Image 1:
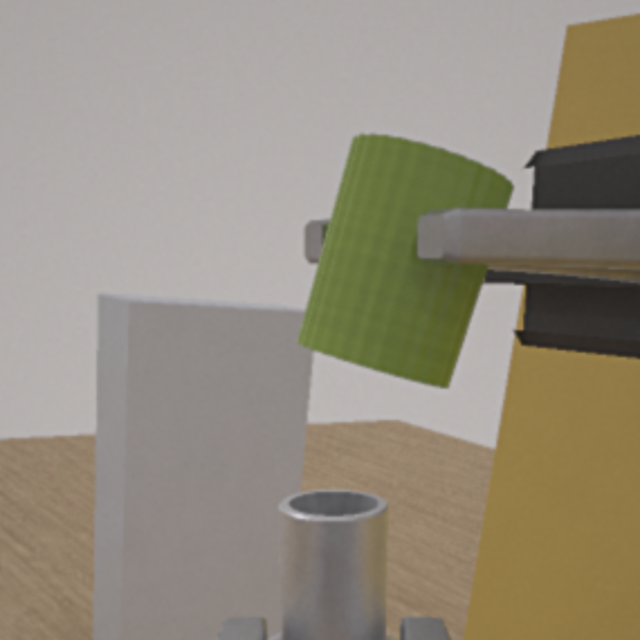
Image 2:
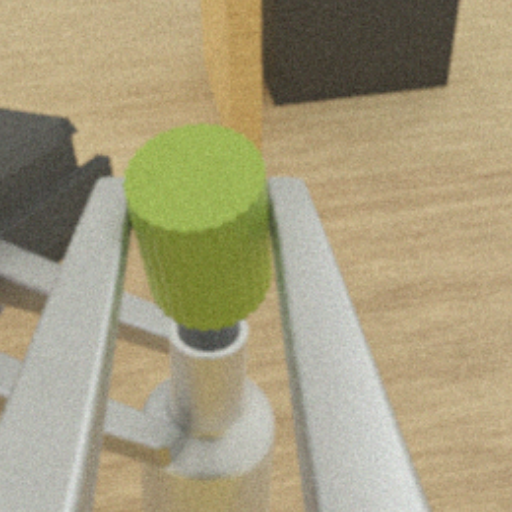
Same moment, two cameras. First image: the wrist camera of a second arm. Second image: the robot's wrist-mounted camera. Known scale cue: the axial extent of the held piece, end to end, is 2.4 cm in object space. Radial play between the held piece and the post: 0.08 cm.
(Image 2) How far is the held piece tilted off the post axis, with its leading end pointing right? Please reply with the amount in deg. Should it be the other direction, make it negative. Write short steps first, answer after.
Leading end at (210, 274)
20 mm back along its center line: (197, 194)
If it were straight, that would be at (212, 169)
The difference has a component of 14.1 px left
At about 6.81 px/mm, that's 14.1 / 6.81 = 2.1 mm
Its tail end leans asin(2.1 / 20) = 6° that way, so its leading end points right
So: 6
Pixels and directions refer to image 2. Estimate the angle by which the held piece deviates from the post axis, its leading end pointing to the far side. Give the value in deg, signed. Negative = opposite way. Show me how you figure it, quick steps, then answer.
Leading end at (210, 274)
20 mm back along its center line: (197, 194)
If it were straight, that would be at (212, 169)
The difference has a component of 20.1 px to the near side
At about 3.78 px/mm, that's 20.1 / 3.78 = 5.3 mm
Its tail end leans asin(5.3 / 20) = 15° that way, so its leading end points to the far side
So: 15
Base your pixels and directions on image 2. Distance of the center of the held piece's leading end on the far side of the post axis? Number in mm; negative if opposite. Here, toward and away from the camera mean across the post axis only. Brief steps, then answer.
Image 2: leading end at (210, 274), post at (208, 327)
Image 1: leading end at (372, 365), post at (333, 503)
Let g be the gap along the axis, d the offset away from image 2's camera, and s the offset to the right in image 2
s ≈ 0.2 mm
In image 2 it looks 8.2 mm out along the axis: 0.71 g + 0.7 d = 8.2
In image 1 it looks 17.4 mm out along the axis: 0.96 g - 0.14 d + 0.24 s = 17.4
Solving: g = 17.2 mm, d = -5.8 mm
So: -5.8
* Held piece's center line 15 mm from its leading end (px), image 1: (408, 245)
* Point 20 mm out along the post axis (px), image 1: (333, 345)
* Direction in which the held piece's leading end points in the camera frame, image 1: [-0.28, 0.93, 0.26]
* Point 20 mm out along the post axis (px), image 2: (209, 237)
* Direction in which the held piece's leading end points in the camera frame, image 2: [0.08, 0.75, 0.66]
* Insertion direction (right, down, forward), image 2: [-0.02, 0.90, 0.44]
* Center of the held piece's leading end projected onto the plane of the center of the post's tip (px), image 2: (209, 352)
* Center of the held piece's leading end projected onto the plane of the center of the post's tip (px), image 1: (370, 496)
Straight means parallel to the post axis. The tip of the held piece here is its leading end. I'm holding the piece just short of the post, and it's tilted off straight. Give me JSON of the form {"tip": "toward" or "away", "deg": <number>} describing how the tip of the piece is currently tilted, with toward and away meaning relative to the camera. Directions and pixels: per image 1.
{"tip": "toward", "deg": 3}
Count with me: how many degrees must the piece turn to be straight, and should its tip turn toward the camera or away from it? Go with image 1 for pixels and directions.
3 degrees, away from the camera.
